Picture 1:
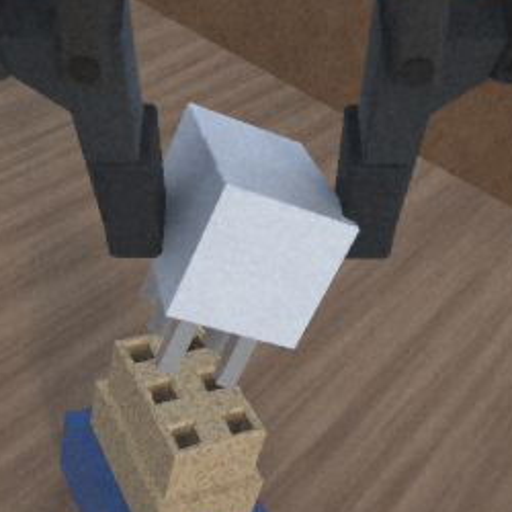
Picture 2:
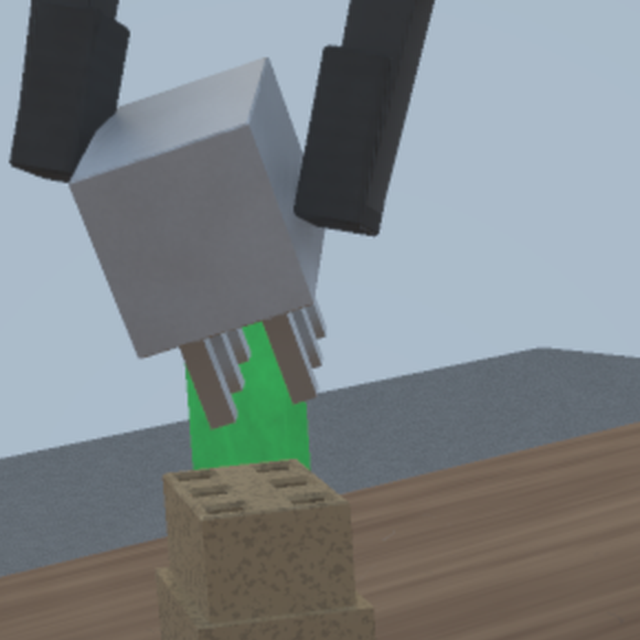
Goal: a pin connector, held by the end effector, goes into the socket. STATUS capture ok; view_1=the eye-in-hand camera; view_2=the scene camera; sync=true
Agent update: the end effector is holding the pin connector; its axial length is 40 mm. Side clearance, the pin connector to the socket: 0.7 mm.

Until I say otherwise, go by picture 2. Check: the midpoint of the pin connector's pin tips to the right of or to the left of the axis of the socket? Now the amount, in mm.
3.9 mm right
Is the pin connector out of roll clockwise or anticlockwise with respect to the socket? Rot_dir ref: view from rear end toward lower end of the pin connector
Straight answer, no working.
Clockwise
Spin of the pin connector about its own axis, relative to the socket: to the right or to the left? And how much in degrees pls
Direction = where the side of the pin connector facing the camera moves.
18 degrees left
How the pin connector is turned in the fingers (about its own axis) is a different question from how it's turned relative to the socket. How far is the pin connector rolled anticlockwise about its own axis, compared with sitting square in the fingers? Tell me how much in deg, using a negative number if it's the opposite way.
14
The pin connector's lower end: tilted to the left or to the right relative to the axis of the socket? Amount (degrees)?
16 degrees right
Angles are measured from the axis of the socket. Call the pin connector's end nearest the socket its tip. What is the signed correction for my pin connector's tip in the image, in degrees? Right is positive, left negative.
-16°
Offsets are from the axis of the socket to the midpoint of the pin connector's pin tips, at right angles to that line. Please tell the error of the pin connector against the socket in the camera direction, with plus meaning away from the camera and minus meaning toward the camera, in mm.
+1.0 mm
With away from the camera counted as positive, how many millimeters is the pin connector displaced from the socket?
1.0 mm
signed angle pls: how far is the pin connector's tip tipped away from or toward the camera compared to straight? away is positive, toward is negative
+10°
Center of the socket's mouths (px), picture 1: (188, 384)
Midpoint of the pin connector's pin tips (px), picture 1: (184, 338)
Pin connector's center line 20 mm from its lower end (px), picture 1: (224, 253)
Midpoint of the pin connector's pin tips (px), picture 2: (271, 377)
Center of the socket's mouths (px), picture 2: (252, 486)
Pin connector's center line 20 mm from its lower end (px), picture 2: (222, 249)
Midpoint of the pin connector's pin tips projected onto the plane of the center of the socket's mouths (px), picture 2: (278, 482)
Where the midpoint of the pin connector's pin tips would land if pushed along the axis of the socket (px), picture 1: (172, 389)
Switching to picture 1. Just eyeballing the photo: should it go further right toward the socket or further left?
It should go further right.
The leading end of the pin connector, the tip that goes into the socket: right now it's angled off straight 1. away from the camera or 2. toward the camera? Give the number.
2
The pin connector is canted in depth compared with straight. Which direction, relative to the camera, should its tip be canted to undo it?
Away from the camera
